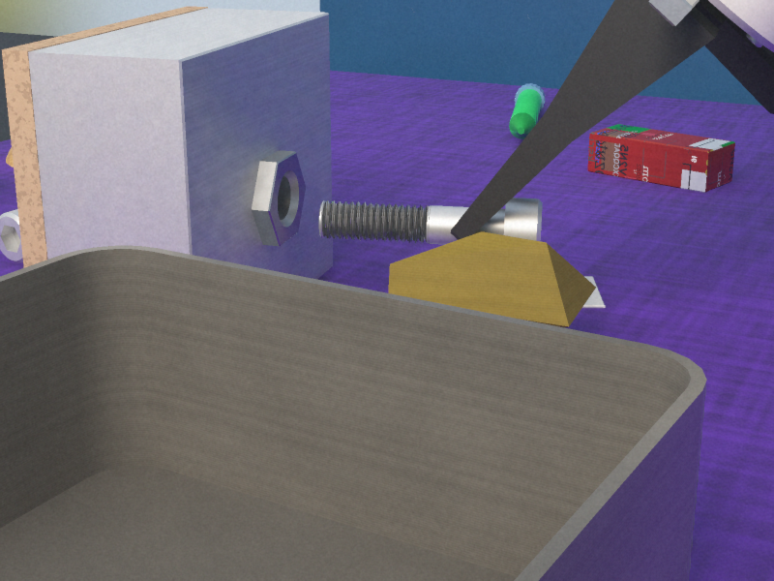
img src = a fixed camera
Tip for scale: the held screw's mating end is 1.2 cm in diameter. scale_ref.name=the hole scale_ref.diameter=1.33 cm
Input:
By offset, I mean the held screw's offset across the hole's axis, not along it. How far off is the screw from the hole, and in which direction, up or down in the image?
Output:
5.4 mm down
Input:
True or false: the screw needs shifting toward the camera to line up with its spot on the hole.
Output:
True
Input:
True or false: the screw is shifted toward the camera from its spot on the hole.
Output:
False
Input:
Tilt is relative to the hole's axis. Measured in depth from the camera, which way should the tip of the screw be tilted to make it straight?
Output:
Away from the camera
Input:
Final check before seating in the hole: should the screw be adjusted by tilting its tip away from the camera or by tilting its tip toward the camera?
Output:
It should be adjusted by tilting its tip 10° away from the camera.
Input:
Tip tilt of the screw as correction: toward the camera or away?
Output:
As correction, the tip should be tilted 10° away from the camera.
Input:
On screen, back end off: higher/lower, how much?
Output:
Higher, 2°
